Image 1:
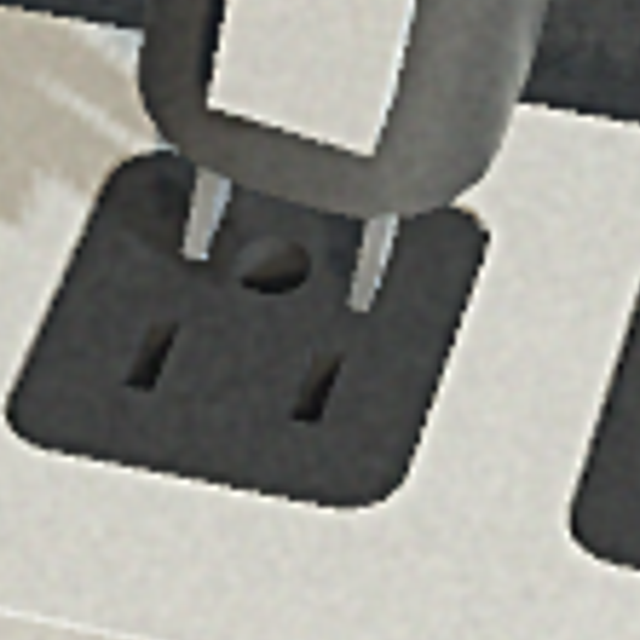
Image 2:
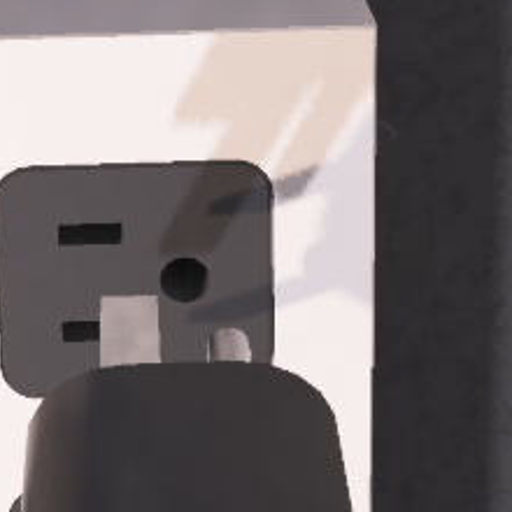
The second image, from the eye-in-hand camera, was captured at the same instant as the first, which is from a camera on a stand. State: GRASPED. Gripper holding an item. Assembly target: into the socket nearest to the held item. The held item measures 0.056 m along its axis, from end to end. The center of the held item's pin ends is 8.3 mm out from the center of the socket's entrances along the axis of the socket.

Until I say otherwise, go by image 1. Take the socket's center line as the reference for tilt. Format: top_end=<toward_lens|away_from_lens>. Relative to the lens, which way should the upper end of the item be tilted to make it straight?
top_end=away_from_lens
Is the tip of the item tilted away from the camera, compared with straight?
Yes
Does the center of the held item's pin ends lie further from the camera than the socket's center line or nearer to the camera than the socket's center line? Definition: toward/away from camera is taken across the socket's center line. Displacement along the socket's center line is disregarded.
further
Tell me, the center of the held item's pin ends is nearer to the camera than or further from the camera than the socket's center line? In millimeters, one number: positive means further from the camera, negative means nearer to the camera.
+3.3
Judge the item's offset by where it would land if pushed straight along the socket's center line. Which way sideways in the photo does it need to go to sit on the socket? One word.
left
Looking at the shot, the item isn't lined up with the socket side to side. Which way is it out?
Right
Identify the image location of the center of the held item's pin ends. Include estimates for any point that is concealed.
[304, 208]
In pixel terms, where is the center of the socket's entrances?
[251, 320]
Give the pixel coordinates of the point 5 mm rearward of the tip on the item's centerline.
[314, 163]
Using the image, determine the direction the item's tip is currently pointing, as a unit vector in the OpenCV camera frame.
[-0.18, 0.71, 0.68]
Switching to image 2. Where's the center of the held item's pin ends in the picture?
[175, 342]
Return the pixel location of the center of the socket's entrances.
[135, 281]
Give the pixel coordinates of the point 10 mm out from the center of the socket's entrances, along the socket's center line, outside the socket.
[136, 328]
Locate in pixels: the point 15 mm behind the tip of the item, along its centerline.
[181, 443]
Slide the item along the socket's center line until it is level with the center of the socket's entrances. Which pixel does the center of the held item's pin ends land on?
[172, 303]
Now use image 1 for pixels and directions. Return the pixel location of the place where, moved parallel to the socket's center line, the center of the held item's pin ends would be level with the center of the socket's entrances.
[305, 287]
